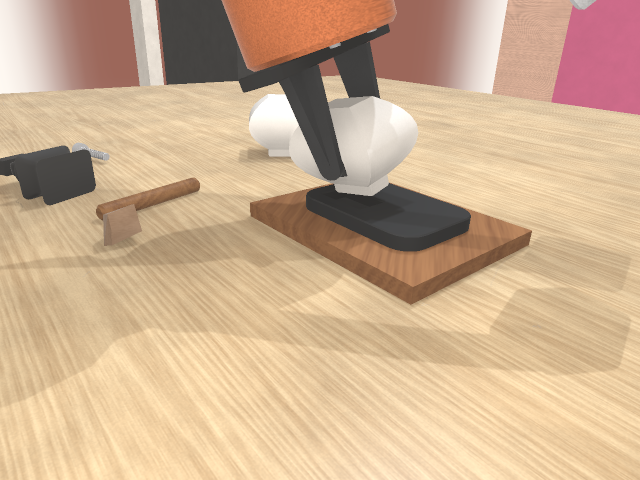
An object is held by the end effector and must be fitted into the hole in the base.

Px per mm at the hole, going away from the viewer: 0.6
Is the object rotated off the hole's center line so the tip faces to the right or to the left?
Right
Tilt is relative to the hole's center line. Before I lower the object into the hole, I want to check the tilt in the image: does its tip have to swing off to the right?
No
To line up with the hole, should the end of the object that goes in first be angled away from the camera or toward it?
toward
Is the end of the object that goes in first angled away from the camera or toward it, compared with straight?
away
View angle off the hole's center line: 71°
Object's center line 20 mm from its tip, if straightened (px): (364, 153)
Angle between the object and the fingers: 5°
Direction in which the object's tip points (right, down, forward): [0.25, 0.87, 0.43]
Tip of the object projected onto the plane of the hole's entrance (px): (361, 195)
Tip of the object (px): (362, 188)
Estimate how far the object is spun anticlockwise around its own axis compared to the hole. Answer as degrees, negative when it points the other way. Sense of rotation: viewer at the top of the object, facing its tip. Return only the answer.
5
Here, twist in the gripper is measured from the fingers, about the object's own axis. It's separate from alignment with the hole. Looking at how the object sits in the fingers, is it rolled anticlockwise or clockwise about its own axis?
Clockwise
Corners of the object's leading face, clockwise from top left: (337, 192), (353, 182), (388, 185), (371, 196)
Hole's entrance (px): (352, 197)
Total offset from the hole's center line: 7 mm
